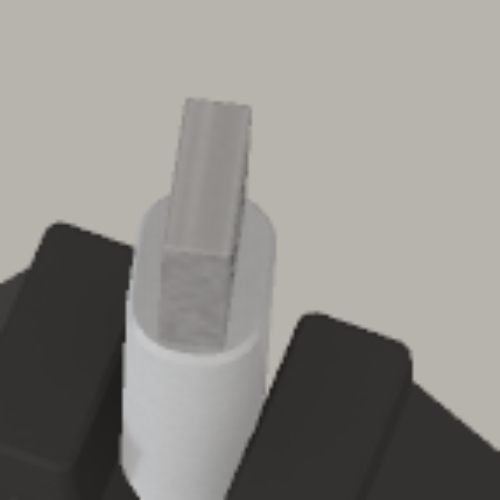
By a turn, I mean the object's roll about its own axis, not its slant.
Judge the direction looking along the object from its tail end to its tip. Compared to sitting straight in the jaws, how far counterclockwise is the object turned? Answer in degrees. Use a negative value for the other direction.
-14
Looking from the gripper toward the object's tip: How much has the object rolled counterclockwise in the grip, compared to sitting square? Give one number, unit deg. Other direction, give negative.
-14
